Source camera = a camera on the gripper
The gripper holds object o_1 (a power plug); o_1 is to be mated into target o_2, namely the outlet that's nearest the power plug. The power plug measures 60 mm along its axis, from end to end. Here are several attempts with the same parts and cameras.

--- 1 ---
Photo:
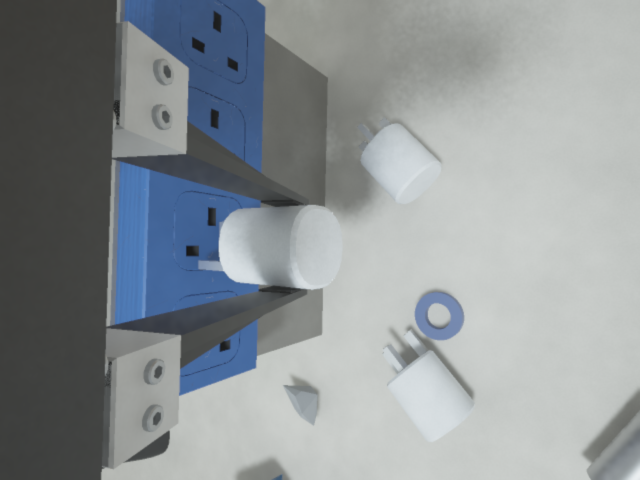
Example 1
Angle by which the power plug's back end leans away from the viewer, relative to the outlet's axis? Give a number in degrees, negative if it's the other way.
0
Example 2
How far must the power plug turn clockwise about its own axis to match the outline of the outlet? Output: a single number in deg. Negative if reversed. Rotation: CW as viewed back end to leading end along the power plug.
0
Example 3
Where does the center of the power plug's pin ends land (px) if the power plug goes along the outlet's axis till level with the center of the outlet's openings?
(217, 244)
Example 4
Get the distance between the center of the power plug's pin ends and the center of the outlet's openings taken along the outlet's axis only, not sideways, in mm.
3 mm

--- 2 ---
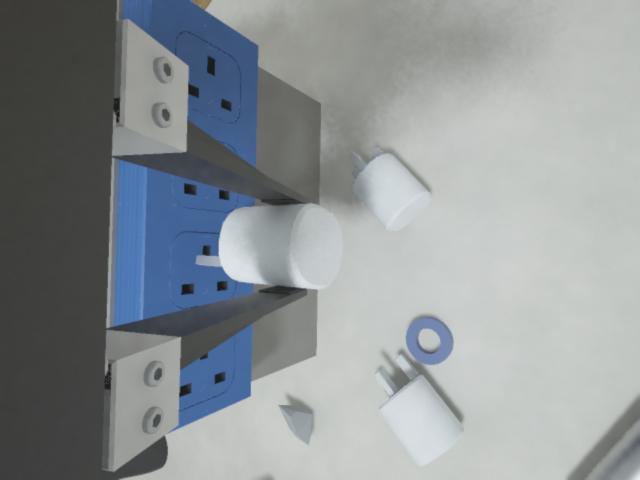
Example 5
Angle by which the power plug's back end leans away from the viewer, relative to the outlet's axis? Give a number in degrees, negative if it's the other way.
0
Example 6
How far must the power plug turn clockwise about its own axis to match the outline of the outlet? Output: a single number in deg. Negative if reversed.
-9
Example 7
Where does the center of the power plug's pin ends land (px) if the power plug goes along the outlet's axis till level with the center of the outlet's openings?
(207, 244)
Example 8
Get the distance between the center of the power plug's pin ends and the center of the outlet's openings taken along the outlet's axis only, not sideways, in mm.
11 mm

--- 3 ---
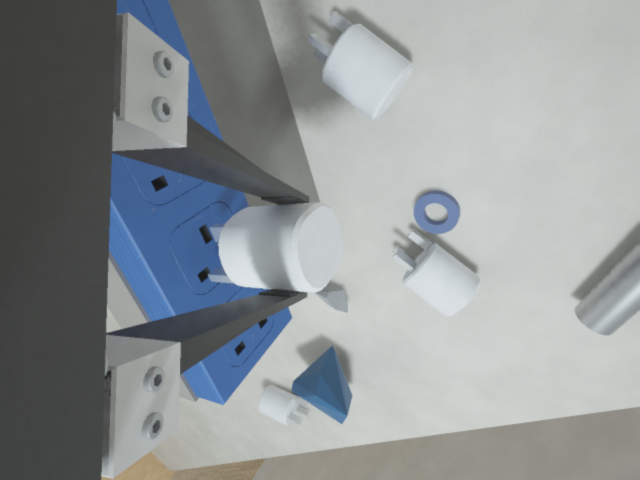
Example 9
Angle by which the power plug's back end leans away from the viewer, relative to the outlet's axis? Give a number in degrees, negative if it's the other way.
0
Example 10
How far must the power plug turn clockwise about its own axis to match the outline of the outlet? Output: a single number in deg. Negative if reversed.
0
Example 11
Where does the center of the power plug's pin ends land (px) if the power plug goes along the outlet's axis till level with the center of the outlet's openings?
(211, 245)
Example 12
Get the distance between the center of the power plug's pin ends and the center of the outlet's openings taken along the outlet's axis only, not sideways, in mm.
6 mm

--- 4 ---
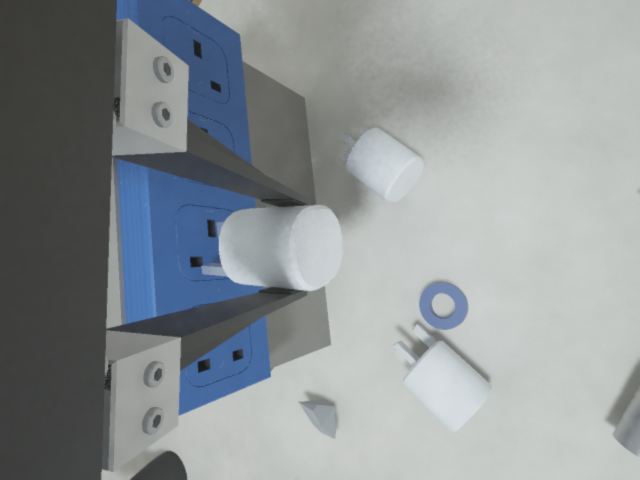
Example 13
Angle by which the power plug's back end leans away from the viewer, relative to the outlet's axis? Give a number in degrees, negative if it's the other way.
-2
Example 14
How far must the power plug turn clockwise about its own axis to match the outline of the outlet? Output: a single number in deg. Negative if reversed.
+11
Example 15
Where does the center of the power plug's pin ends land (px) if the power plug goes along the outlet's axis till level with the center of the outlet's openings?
(212, 246)
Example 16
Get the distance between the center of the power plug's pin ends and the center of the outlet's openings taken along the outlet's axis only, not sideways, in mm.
7 mm

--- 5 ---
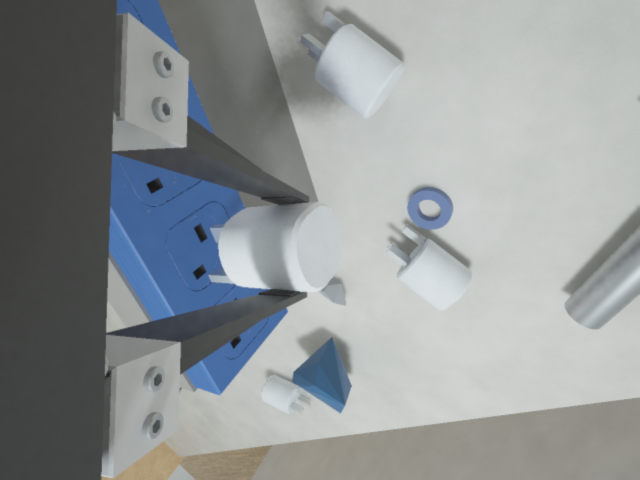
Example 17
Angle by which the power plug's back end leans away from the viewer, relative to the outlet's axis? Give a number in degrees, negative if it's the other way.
+1
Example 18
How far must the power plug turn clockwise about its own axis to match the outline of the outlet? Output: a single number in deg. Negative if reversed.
-2
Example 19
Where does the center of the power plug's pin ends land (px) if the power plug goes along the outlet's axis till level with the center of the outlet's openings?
(201, 246)
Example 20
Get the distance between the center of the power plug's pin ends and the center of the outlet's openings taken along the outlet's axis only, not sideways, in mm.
15 mm

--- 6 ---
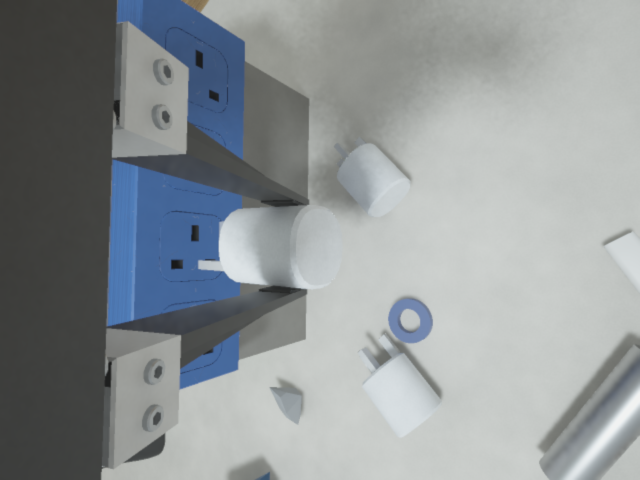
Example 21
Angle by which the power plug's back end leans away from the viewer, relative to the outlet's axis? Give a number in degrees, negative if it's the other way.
0
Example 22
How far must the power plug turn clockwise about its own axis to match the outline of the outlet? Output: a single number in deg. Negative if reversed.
0
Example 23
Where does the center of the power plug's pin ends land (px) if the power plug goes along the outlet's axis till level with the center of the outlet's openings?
(186, 245)
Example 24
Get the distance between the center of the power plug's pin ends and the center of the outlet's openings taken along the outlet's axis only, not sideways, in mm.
28 mm

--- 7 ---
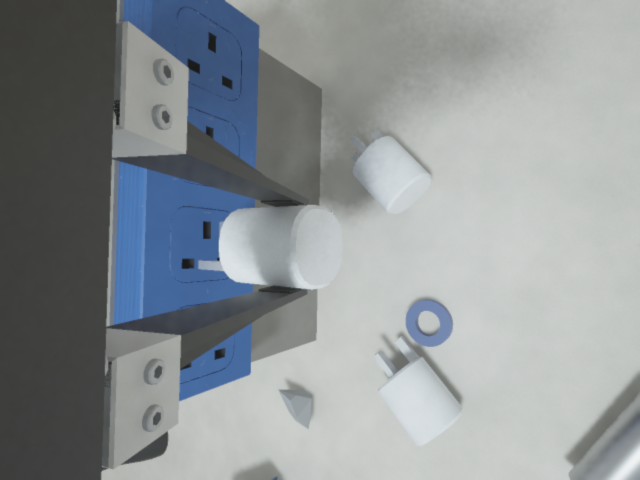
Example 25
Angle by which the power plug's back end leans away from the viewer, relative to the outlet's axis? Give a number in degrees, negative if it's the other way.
0
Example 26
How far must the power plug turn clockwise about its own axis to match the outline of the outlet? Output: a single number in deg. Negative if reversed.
0
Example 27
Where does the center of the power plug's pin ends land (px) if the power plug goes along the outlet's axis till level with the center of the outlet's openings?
(206, 244)
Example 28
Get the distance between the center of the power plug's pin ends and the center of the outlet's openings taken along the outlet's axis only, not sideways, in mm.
11 mm
